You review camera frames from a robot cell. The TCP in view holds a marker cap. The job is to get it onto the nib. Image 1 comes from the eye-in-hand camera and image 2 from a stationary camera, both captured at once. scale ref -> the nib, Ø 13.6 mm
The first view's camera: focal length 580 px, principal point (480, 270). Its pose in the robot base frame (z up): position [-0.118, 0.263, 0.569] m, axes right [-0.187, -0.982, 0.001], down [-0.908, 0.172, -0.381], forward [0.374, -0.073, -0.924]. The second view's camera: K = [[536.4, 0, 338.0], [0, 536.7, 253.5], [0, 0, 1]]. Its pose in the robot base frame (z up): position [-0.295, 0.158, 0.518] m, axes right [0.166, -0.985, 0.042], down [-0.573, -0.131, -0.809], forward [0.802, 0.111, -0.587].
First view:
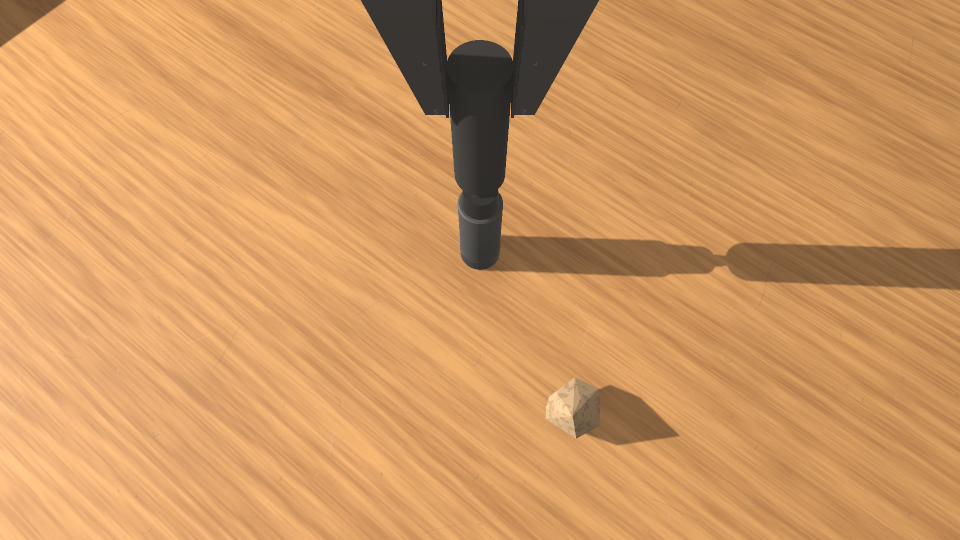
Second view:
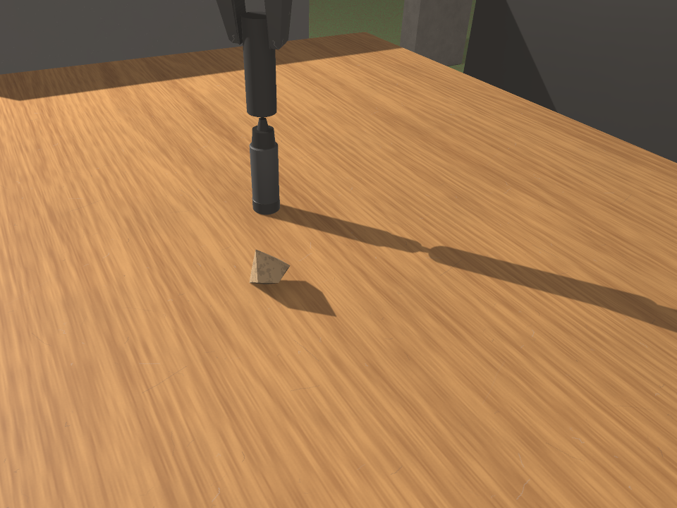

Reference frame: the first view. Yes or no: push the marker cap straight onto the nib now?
Yes. It's lined up and straight, so slide it straight on.

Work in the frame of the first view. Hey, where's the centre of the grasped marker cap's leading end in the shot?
(479, 174)

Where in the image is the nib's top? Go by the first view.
(480, 180)

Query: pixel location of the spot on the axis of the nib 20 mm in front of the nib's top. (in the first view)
(480, 145)

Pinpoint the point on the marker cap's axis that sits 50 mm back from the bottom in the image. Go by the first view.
(480, 66)

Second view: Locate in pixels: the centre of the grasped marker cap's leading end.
(261, 111)

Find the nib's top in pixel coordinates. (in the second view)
(262, 118)

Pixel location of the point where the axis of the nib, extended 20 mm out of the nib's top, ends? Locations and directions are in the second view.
(261, 83)

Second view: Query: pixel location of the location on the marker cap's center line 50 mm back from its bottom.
(257, 15)

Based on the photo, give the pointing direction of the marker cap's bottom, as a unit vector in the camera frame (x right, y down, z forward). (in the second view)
[-0.04, 0.81, 0.59]

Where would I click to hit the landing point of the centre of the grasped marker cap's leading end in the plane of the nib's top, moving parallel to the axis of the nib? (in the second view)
(262, 118)

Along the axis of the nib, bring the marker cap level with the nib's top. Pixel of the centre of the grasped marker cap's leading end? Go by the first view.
(479, 180)
